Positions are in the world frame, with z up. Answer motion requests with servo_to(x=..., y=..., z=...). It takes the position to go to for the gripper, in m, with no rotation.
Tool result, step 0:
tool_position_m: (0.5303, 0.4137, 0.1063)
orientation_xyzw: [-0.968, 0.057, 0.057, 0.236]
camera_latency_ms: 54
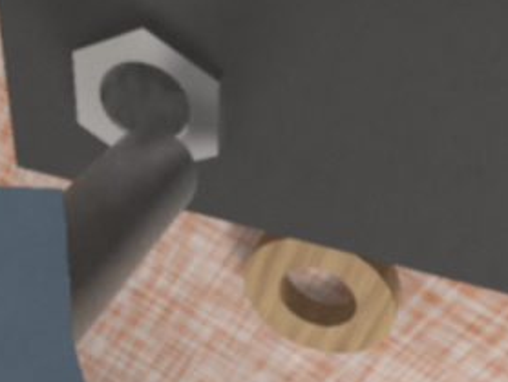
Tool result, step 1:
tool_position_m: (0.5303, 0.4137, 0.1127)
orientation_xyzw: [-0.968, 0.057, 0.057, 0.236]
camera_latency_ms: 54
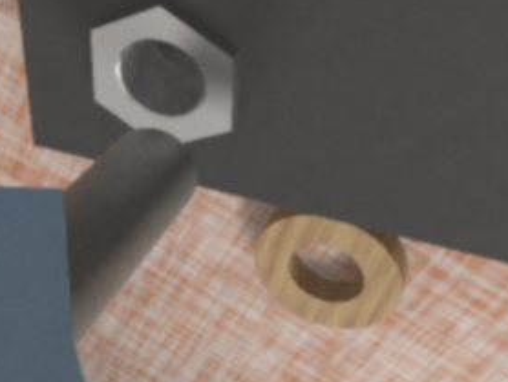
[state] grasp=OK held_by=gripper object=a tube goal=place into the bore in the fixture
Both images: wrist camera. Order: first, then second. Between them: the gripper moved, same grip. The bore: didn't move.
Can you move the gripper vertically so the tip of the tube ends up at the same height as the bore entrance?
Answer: servo_to(x=0.5303, y=0.4137, z=0.0991)
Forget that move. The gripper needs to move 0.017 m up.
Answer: servo_to(x=0.5303, y=0.4137, z=0.1297)
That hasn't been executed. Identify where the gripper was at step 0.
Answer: (0.5303, 0.4137, 0.1063)
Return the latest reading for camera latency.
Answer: 54 ms
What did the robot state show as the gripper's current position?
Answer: (0.5303, 0.4137, 0.1127)
